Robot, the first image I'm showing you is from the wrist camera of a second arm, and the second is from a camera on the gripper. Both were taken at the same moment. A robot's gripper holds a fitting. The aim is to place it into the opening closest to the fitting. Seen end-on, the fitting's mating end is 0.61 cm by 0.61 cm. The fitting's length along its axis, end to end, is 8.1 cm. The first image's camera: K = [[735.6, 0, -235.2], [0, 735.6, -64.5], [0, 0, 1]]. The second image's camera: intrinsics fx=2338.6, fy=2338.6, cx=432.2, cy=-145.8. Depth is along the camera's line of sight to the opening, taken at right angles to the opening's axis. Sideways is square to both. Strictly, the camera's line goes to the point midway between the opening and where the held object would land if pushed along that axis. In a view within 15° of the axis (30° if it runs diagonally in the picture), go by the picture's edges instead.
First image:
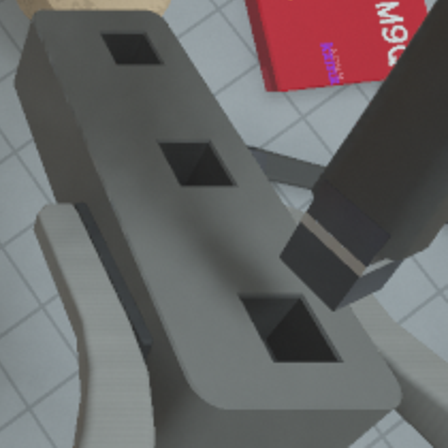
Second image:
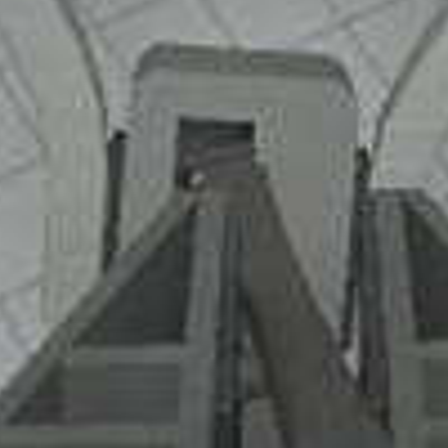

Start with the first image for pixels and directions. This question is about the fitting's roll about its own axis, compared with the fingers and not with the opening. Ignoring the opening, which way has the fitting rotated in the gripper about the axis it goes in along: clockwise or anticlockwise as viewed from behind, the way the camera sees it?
anticlockwise
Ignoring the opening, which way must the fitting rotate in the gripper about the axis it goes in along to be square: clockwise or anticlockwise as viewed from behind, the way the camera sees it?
clockwise
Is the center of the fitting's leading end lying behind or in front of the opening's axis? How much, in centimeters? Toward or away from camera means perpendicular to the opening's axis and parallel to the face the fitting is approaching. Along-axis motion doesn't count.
in front, 0.2 cm
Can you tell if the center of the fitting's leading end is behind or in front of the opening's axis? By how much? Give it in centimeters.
in front, 0.2 cm
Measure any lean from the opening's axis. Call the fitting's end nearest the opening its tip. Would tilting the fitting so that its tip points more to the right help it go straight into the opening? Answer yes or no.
no
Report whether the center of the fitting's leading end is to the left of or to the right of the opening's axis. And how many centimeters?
0.0 cm
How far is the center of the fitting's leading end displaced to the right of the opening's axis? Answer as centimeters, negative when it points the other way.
0.0
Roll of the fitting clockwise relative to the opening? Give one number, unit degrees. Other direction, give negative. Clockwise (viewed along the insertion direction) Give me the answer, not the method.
-19
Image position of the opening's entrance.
[288, 326]
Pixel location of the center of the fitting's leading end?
[327, 274]
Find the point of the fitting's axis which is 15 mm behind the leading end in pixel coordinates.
[389, 184]
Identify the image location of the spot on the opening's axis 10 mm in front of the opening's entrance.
[328, 279]
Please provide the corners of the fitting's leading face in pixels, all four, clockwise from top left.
[277, 258], [323, 237], [380, 290], [332, 313]
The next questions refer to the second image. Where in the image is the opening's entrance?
[213, 158]
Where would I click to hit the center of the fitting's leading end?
[229, 180]
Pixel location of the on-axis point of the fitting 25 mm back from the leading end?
[256, 251]
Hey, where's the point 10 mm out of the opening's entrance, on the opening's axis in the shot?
[213, 181]
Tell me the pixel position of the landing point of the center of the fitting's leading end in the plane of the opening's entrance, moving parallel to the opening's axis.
[228, 153]
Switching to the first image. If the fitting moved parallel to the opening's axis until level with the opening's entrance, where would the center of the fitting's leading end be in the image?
[279, 332]
